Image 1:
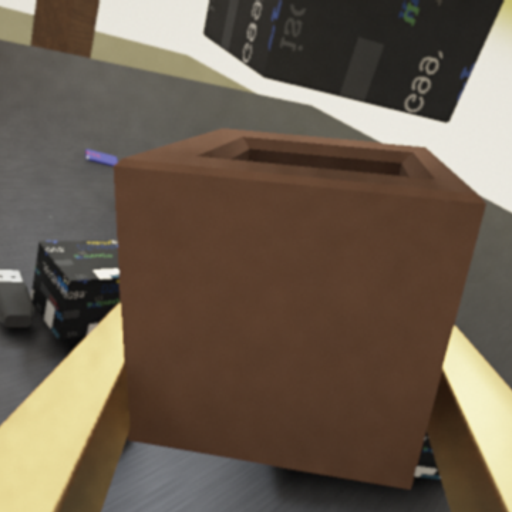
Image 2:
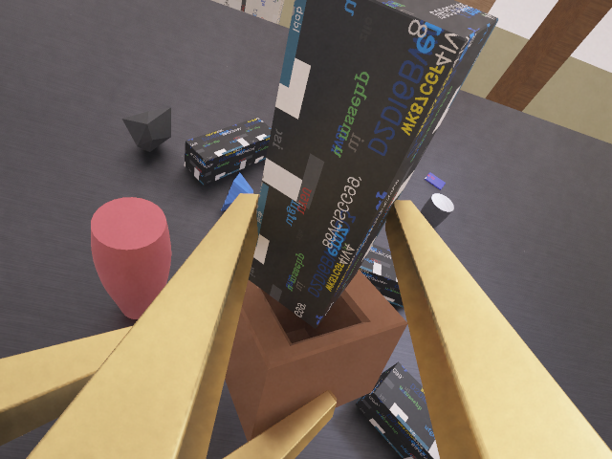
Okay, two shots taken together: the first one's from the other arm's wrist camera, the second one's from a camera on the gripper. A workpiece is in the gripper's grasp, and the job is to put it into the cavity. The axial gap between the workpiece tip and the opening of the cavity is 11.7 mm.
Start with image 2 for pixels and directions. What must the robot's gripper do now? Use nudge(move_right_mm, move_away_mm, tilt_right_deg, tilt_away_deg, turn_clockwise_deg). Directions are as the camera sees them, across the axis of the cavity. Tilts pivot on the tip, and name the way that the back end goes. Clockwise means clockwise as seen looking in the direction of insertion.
nudge(4.9, 2.1, -4, 13, 31)
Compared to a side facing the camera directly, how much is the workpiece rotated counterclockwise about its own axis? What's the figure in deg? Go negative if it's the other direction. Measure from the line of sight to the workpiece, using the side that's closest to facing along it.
-17
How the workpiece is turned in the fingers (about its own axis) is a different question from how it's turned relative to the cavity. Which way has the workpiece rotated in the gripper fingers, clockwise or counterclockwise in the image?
Clockwise
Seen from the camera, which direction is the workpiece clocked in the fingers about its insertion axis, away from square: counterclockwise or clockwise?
clockwise
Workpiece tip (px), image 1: [318, 77]
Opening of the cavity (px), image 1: [320, 153]
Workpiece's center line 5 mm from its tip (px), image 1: [328, 41]
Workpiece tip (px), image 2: [302, 275]
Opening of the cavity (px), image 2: [309, 298]
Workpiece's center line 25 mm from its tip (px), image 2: [320, 229]
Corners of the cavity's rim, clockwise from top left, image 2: [258, 279], [323, 267], [363, 318], [292, 339]
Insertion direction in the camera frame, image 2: [-0.21, 0.83, 0.52]
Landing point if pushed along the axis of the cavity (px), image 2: [296, 298]
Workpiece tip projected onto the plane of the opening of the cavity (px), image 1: [309, 156]
